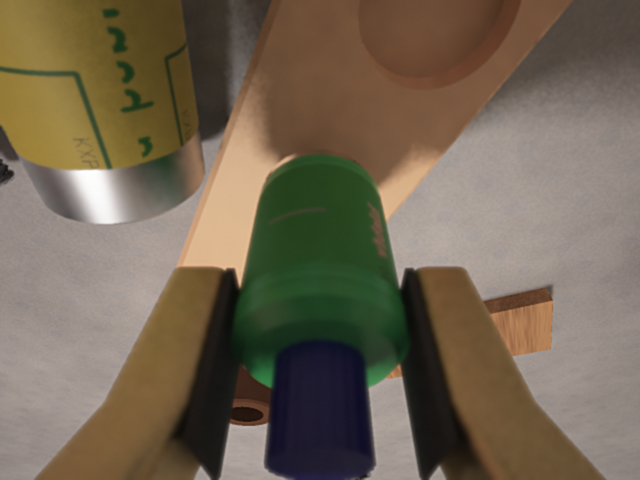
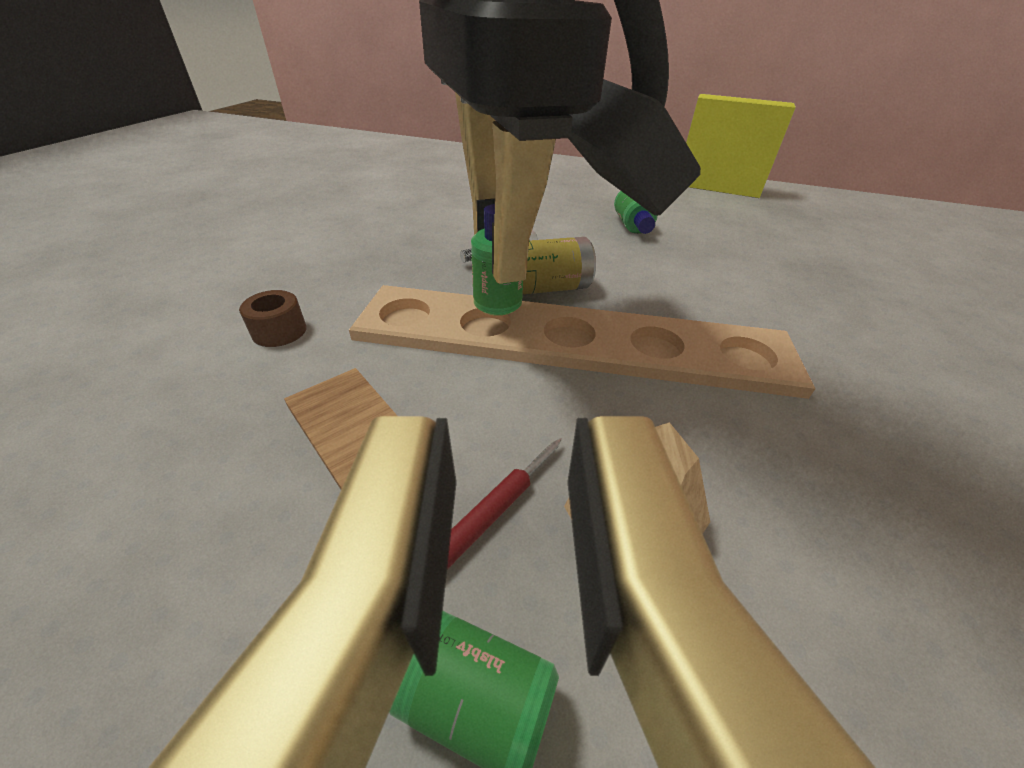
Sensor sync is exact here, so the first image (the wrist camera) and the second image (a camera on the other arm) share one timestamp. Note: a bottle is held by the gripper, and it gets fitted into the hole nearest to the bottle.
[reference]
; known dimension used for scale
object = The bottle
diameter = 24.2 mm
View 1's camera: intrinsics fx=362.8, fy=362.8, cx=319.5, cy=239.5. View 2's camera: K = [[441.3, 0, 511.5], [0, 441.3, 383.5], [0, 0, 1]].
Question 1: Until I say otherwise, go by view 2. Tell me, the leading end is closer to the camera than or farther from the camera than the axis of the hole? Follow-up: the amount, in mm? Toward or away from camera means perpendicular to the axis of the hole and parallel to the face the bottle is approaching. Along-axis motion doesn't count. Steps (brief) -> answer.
View 2: leading end at (497, 304), hole at (485, 321)
View 1: leading end at (319, 201), hole at (318, 199)
Let g be the gap along the axis, d the offset away from view 2's camera, and s the offset to the right in view 2
s ≈ 6.2 mm
In view 2 it looks 8.4 mm out along the axis: 0.82 g + 0.57 d - 0.01 s = 8.4
In view 1 it looks 0.3 mm across the axis (right is positive): -0.97 d + 0.26 s = 0.3
Solving: g = 9.4 mm, d = 1.4 mm
=> 1.4 mm farther

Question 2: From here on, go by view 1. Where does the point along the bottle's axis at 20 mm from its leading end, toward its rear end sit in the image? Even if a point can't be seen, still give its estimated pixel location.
(319, 276)

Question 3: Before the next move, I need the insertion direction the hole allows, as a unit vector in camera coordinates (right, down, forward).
[0.00, -0.68, 0.73]

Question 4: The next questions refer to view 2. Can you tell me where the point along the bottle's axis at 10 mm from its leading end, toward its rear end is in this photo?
(497, 286)

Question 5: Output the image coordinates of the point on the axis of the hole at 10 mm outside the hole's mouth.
(485, 304)

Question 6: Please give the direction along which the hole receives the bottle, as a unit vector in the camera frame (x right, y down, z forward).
[-0.03, 0.74, 0.68]

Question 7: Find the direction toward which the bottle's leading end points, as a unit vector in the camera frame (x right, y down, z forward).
[-0.03, 0.74, 0.68]

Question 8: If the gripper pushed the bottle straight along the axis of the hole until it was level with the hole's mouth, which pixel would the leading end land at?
(497, 319)

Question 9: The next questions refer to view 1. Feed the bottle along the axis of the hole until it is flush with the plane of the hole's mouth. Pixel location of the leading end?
(319, 176)
